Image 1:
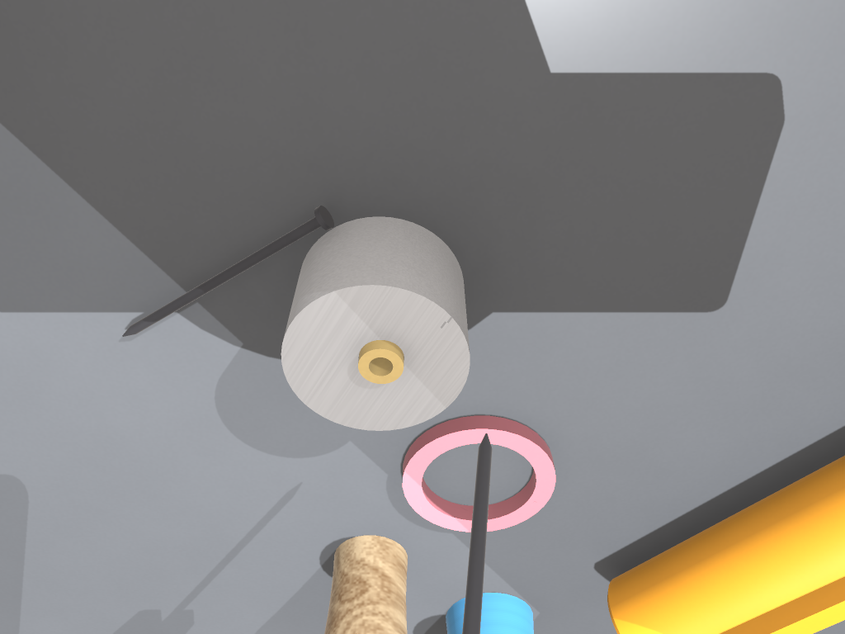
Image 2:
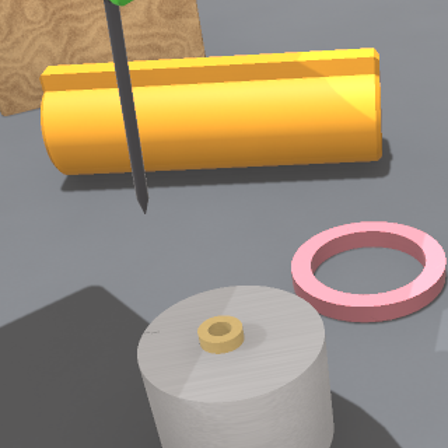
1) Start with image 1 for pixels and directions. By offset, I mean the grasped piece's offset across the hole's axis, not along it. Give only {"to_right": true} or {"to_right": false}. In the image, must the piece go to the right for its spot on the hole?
{"to_right": false}

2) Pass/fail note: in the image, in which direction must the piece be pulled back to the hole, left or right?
Left

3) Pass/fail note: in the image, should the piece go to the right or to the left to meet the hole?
To the left

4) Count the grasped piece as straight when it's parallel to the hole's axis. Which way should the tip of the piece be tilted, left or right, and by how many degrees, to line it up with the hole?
Left, 7 degrees

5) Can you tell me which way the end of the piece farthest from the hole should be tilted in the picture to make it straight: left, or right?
Right
